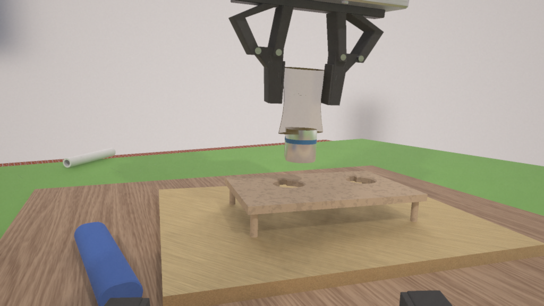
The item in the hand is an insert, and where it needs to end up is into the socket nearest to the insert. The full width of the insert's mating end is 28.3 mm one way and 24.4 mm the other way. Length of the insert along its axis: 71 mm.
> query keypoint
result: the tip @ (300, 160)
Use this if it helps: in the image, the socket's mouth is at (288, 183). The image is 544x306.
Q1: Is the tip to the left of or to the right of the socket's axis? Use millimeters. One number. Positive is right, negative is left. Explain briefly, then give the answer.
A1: Tip at (300, 160), socket at (288, 183)
Gap along the axis ≈ 18.0 mm
Pushed straight in, it lands at (299, 182)
Its miss has a component of 10.5 px right
Scale that way ≈ 1.26 px/mm
Offset = 10.5 / 1.26 = 8.3 mm
Answer: +8.3
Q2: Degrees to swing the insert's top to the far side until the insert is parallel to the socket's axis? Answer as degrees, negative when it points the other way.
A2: 0
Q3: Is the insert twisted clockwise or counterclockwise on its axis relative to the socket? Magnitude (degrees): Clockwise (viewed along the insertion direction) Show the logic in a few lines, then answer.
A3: Across its tip, its midline runs from (289, 161) to (310, 159)
Matched to the socket, that would run from (286, 160) to (313, 160)
So it's rolled about 20° counterclockwise
Answer: Counterclockwise, 20 deg
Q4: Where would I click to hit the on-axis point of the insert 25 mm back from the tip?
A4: (301, 129)
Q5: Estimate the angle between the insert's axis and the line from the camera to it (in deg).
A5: 80 deg
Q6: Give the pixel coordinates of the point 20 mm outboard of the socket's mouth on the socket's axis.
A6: (289, 158)
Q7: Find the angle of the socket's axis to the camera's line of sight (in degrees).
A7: 76 deg
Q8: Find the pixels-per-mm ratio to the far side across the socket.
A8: 0.3
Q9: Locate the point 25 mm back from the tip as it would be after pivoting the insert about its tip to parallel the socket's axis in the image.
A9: (301, 129)
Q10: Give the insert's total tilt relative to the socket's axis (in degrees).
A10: 0 deg
